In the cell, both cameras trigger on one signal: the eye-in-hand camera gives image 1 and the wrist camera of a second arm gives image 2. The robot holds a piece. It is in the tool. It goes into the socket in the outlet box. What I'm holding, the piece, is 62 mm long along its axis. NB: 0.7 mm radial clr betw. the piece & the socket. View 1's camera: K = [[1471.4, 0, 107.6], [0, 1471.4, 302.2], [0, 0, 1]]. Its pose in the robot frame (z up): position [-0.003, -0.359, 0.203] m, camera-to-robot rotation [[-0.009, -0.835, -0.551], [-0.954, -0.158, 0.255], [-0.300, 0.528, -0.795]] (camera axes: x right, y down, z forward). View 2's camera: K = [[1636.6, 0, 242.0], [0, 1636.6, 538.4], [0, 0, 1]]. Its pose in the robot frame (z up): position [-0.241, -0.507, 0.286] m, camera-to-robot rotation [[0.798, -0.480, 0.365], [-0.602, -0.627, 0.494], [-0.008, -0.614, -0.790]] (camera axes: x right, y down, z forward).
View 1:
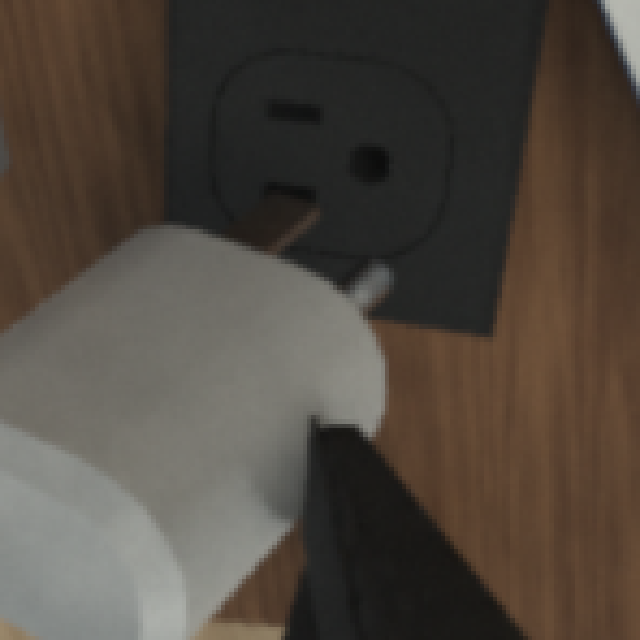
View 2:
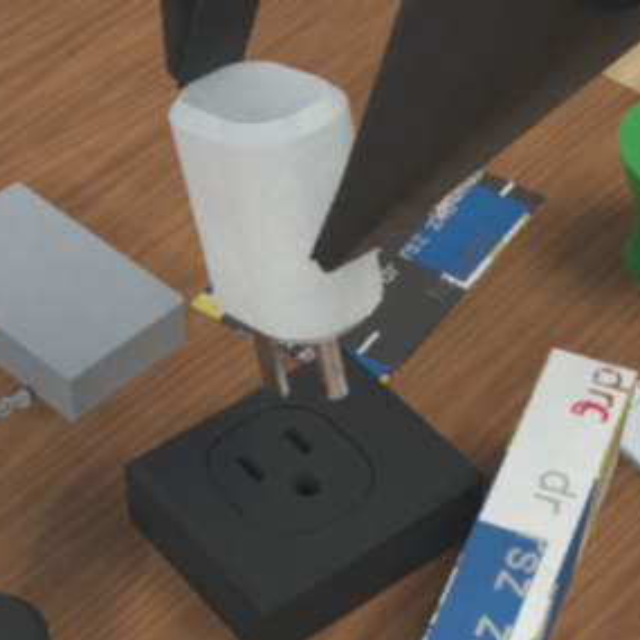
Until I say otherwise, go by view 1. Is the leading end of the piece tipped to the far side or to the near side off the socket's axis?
Near side
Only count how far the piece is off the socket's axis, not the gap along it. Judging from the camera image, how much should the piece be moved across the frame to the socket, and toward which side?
5 mm toward the left
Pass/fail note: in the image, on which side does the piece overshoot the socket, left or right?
Right
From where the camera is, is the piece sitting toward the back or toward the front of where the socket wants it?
front
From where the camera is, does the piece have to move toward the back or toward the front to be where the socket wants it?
back
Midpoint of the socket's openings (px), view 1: [327, 158]
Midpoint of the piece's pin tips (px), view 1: [331, 260]
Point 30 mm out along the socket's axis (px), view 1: [283, 268]
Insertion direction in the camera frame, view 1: [0.30, -0.53, 0.79]
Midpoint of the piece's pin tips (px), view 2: [317, 384]
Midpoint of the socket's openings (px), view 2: [289, 468]
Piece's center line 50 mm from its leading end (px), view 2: [266, 152]
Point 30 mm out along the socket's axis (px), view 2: [292, 370]
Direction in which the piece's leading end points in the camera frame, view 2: [0.21, 0.77, 0.60]
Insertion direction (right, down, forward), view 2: [0.01, 0.61, 0.79]
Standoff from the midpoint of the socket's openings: 29 mm
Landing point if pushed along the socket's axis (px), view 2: [313, 480]
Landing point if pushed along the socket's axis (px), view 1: [370, 151]
